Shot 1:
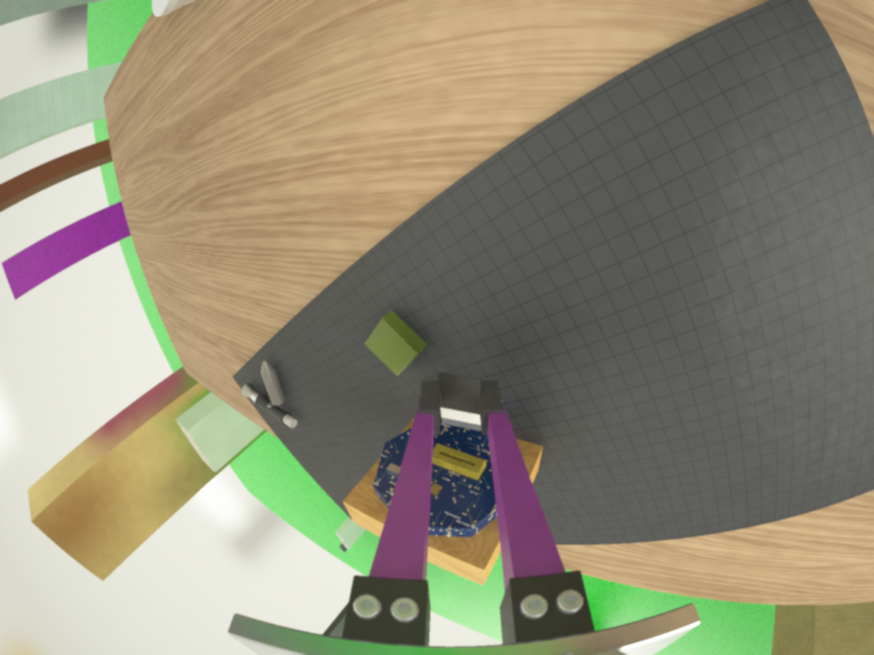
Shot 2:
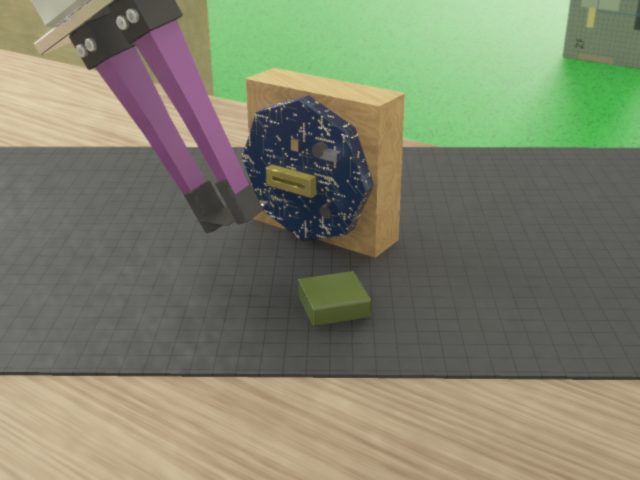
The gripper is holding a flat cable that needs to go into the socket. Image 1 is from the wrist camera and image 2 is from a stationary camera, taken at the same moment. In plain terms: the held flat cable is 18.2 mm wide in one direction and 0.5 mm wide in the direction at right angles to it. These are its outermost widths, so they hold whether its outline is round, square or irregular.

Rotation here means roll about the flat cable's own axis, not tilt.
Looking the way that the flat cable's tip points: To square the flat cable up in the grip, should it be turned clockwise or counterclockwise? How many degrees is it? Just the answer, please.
19 degrees counterclockwise
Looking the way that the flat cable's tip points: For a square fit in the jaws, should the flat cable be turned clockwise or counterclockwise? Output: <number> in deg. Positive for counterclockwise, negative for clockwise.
19
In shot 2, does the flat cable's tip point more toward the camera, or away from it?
away
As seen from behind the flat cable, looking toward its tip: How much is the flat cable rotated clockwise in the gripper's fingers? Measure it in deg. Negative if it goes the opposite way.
19
